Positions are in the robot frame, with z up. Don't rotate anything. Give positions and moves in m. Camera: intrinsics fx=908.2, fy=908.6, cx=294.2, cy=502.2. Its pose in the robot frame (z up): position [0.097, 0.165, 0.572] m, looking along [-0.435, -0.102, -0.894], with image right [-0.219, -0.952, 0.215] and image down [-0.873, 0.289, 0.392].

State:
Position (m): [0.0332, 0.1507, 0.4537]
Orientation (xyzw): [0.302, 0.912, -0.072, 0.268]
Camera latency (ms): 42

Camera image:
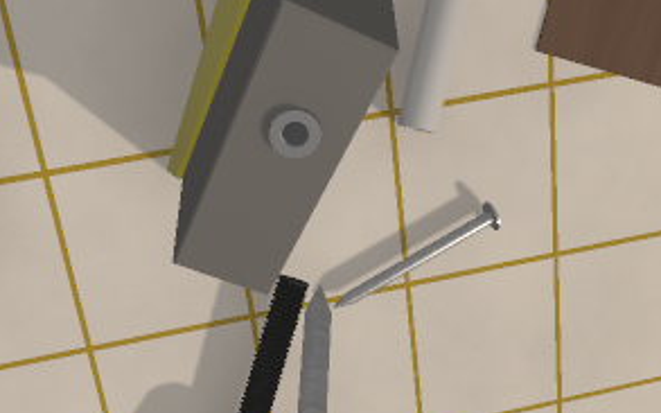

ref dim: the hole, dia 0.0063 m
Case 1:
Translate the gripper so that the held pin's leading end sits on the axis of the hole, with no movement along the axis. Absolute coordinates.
[0.0252, 0.1559, 0.4477]
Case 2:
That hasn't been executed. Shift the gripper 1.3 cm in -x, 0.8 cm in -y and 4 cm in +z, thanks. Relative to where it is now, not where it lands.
[-0.0130, -0.0080, 0.0400]
